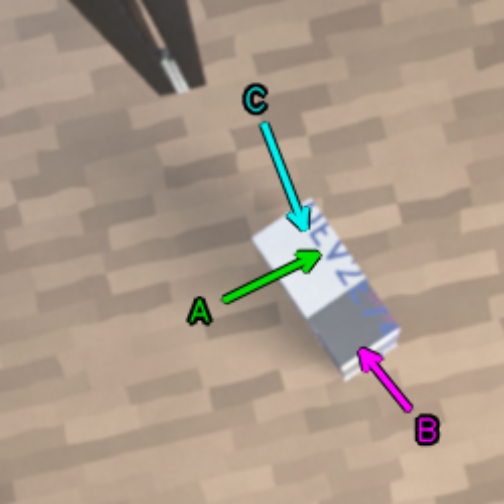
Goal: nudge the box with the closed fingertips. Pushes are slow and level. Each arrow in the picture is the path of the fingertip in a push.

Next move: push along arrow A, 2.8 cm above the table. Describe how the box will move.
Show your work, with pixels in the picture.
The push goes from (225, 299) to (316, 254).
In the picture, it goes mostly right.
The center of mass is at (329, 295).
The push's line passes above the center of mass.
Pushing right, above the center of mass, turns it clockwise.
Answer: It slides, and turns clockwise by about 45° (seen from above).
